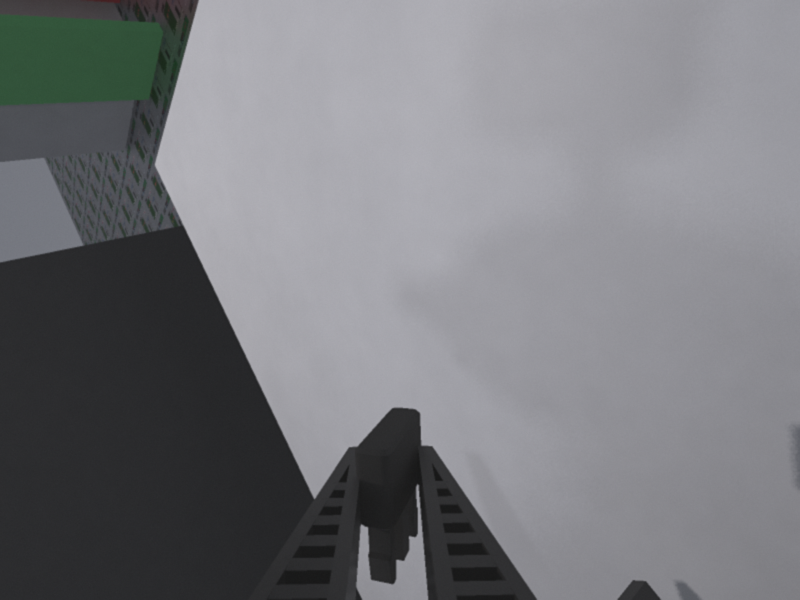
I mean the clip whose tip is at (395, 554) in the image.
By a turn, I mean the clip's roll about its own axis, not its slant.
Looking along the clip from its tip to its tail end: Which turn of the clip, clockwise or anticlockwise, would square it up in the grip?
Clockwise
